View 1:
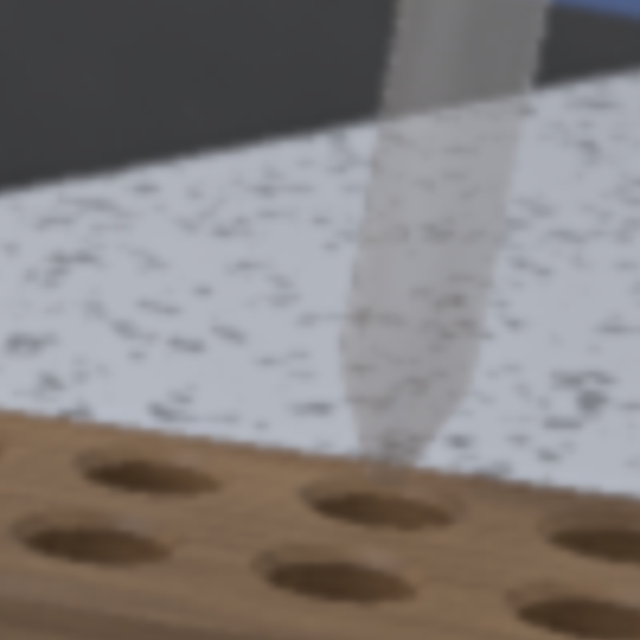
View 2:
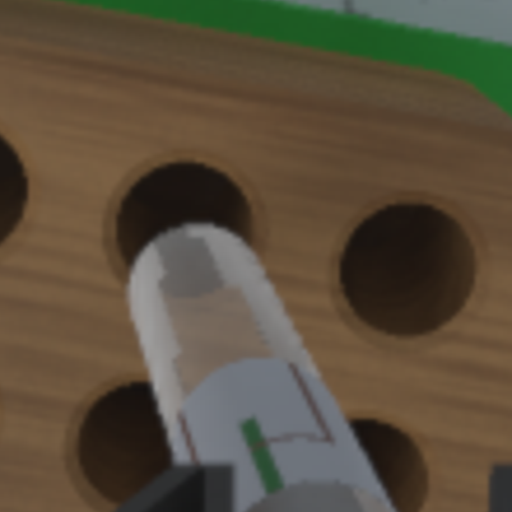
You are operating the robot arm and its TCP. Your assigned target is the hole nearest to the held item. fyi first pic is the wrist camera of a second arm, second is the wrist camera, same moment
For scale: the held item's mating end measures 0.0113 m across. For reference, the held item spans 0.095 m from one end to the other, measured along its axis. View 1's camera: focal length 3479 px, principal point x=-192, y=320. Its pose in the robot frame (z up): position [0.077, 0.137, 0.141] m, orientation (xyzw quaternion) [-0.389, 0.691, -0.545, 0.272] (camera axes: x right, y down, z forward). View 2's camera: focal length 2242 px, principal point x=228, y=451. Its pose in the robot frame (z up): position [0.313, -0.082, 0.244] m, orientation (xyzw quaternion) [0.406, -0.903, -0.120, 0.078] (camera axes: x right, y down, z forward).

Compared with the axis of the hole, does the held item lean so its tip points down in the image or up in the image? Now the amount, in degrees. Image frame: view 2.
3° up
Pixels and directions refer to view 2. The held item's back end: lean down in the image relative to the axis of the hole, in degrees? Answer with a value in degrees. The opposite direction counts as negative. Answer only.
3
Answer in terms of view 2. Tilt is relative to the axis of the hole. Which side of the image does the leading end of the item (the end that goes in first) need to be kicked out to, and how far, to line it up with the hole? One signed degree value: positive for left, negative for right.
-5°
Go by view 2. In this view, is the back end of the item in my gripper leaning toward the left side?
No
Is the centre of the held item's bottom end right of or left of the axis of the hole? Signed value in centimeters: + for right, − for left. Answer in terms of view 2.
-0.02
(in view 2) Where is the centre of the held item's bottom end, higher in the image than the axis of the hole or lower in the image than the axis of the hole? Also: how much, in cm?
0.20 cm lower
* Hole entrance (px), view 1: x=384, y=502
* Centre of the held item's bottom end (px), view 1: x=384, y=479
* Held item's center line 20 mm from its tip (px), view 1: x=426, y=254
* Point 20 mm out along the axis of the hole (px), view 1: x=405, y=273
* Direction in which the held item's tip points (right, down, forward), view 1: [-0.12, 0.94, 0.32]
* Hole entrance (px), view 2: x=185, y=232
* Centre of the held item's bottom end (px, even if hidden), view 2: x=184, y=261
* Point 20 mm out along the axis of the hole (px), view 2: x=192, y=280
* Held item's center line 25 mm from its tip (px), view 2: x=218, y=345
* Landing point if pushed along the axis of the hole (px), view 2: x=183, y=255
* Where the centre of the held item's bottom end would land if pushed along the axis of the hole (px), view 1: x=382, y=509
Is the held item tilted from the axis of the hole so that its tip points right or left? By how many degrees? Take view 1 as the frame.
5° left
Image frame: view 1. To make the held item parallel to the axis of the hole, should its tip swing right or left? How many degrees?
5° right
